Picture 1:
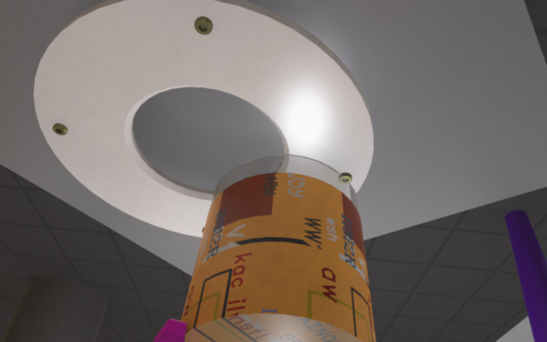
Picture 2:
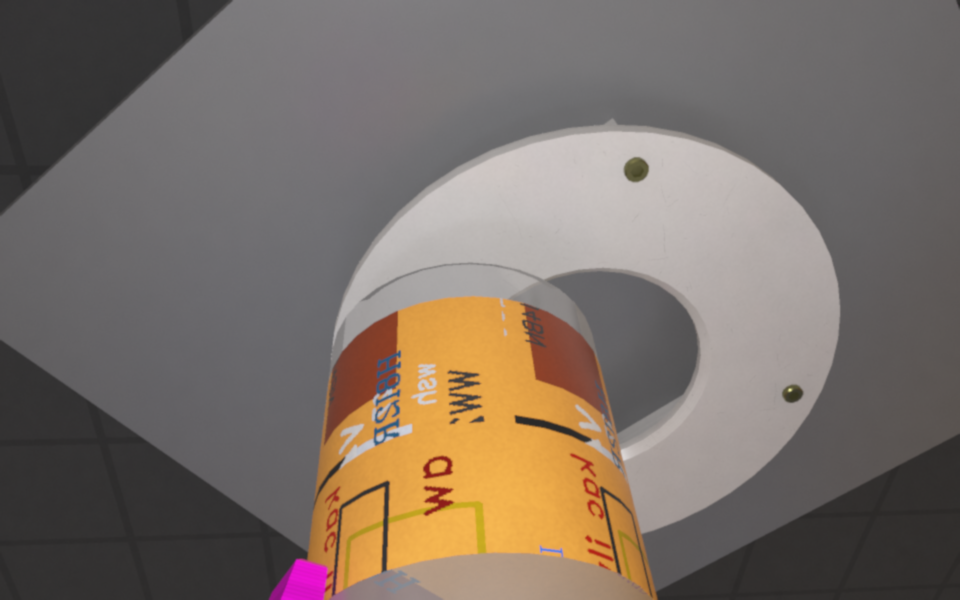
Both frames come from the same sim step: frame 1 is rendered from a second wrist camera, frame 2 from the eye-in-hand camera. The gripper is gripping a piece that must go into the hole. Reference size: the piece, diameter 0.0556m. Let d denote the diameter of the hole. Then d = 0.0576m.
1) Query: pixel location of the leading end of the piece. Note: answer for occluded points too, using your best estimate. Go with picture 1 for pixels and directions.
(285, 208)
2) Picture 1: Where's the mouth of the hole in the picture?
(207, 151)
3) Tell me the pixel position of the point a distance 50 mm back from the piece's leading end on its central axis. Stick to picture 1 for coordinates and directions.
(277, 328)
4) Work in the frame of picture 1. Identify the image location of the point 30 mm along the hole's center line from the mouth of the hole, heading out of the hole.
(190, 218)
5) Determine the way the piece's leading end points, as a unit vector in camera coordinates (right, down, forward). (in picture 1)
[0.06, -0.65, 0.76]
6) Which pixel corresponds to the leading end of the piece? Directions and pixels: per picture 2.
(463, 357)
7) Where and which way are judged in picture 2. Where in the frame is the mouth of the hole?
(586, 378)
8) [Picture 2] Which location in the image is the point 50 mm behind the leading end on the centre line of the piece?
(477, 573)
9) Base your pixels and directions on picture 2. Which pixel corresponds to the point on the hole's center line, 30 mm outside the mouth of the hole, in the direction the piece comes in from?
(614, 466)
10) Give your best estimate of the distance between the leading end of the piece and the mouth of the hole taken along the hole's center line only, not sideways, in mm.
11.6 mm
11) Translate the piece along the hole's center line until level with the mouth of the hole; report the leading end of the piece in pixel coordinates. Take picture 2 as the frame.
(460, 327)
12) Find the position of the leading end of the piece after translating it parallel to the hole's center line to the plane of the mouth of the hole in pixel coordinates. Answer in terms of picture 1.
(287, 184)
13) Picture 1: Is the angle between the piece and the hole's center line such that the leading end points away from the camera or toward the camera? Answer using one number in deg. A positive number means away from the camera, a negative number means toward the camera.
9
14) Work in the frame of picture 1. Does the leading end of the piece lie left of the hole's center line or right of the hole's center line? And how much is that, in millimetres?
Right, 32.4 mm
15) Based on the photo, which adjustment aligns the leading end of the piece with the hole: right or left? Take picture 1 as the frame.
Left
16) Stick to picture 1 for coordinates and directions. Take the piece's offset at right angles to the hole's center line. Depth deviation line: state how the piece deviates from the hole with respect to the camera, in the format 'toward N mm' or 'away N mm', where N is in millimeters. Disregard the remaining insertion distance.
away 11.8 mm
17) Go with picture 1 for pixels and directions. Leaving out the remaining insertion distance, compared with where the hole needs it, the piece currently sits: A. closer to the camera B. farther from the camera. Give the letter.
B
